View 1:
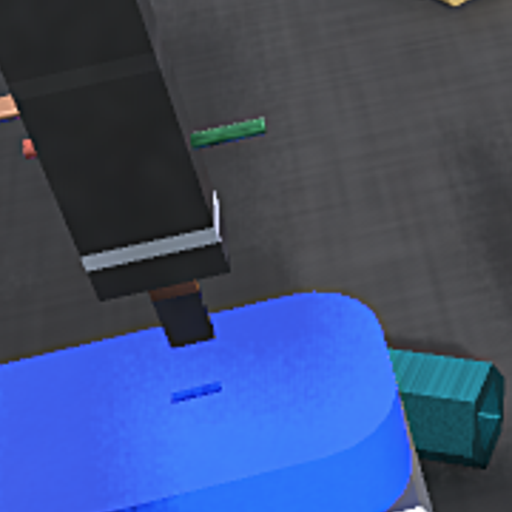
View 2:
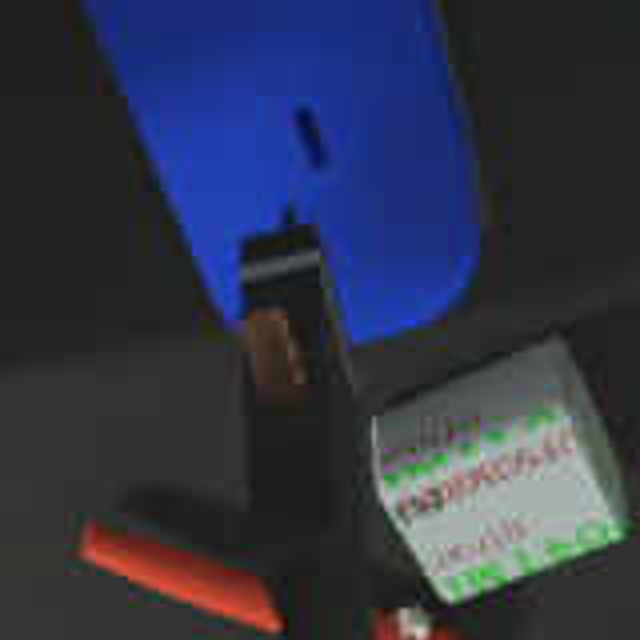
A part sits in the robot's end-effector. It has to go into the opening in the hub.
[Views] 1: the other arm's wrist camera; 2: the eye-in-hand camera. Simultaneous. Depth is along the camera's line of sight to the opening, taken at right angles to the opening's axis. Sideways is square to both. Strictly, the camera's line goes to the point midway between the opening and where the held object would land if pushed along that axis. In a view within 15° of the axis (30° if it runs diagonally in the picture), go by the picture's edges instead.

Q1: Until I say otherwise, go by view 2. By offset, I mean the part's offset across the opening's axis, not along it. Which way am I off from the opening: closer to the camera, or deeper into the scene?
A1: Deeper into the scene.
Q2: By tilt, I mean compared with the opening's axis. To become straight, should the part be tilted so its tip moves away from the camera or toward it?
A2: It should be tilted so its tip moves toward the camera.
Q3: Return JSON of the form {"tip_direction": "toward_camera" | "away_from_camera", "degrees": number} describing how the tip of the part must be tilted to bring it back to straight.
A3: {"tip_direction": "toward_camera", "degrees": 2.3}
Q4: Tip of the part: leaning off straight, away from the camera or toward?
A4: Away
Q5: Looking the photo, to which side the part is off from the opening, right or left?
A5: Left
